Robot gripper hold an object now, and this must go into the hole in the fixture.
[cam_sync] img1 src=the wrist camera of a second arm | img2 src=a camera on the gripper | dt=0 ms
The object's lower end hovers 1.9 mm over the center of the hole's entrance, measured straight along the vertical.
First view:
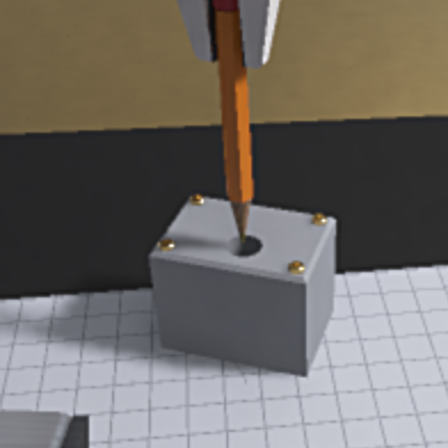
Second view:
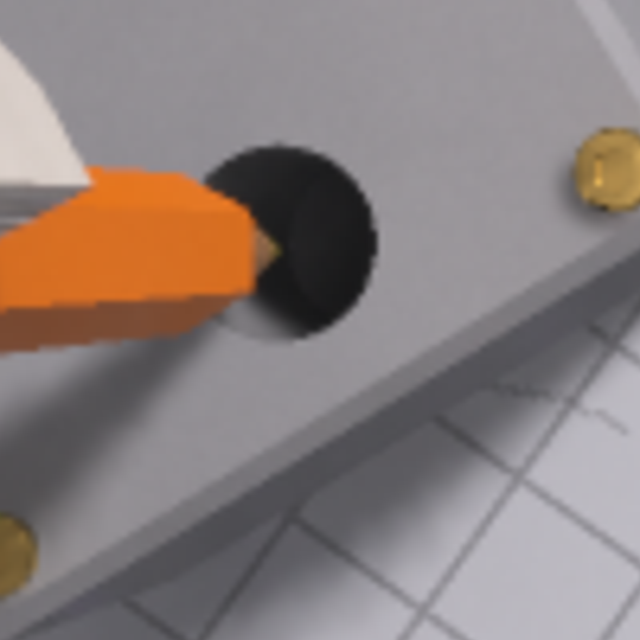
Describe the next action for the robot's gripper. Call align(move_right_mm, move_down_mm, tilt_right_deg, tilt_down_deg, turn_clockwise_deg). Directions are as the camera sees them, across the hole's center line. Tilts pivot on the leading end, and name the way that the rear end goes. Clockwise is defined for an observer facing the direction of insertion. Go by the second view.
align(0.0, -0.6, 0, 0, 0)
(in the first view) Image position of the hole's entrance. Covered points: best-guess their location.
x=244, y=245
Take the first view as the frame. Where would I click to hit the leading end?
x=242, y=242
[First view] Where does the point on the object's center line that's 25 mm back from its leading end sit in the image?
x=239, y=188
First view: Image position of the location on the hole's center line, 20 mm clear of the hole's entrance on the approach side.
x=241, y=203
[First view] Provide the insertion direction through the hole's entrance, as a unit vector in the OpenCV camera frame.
[0.01, 0.80, 0.60]
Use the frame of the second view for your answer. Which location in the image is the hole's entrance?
x=278, y=243
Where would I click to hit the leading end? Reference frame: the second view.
x=271, y=251
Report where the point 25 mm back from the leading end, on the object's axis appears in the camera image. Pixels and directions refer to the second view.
x=168, y=253
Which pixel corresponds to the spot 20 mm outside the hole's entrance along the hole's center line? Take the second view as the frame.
x=199, y=243
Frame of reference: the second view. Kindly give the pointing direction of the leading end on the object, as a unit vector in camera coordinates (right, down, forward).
[0.00, 0.04, 1.00]
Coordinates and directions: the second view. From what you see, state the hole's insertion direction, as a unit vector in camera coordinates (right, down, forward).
[0.00, 0.04, 1.00]
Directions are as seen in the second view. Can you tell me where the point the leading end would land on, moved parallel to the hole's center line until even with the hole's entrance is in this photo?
x=278, y=251
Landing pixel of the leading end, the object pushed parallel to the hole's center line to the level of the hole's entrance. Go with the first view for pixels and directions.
x=242, y=246
